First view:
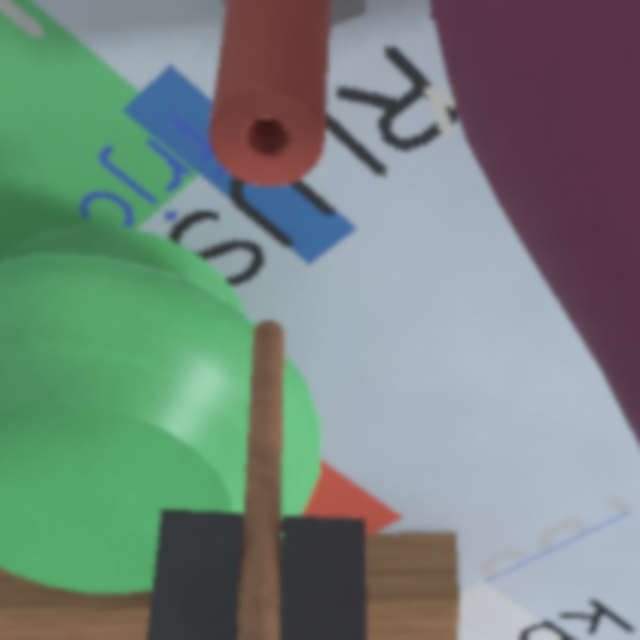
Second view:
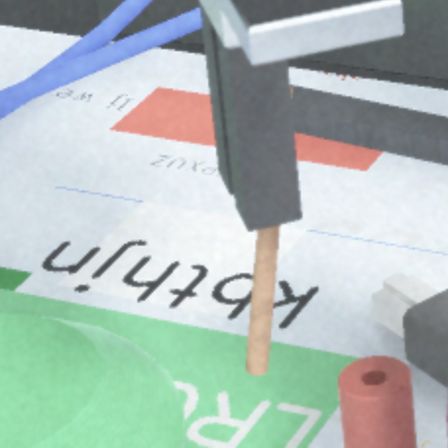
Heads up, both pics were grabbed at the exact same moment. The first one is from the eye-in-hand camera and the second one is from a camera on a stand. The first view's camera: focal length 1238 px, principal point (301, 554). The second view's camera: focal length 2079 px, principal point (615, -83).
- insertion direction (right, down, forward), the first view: [0.04, -0.80, 0.60]
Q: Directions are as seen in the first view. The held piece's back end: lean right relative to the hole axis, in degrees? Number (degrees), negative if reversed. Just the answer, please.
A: 1
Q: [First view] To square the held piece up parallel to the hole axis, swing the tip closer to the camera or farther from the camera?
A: closer
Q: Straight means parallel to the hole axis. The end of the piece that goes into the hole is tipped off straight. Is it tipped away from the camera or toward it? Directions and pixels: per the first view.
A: away
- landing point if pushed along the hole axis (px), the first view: (272, 284)
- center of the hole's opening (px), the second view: (374, 376)
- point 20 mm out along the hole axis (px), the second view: (366, 286)
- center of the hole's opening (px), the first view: (266, 139)
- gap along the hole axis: 9.4 mm
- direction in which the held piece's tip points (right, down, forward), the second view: [-0.13, 0.92, 0.36]
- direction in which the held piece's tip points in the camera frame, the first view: [0.00, -0.69, 0.72]
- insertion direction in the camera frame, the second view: [0.03, 0.92, 0.40]
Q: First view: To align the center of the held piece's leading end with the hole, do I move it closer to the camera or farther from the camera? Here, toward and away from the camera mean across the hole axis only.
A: closer
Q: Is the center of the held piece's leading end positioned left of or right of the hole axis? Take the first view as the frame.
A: right
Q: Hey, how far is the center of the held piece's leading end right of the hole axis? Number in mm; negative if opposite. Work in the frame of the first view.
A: 2.2
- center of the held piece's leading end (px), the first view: (268, 333)
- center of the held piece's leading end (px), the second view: (256, 369)
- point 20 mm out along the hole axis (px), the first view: (256, 249)
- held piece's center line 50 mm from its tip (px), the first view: (258, 617)
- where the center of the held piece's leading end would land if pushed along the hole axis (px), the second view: (261, 410)
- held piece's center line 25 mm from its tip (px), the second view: (266, 251)
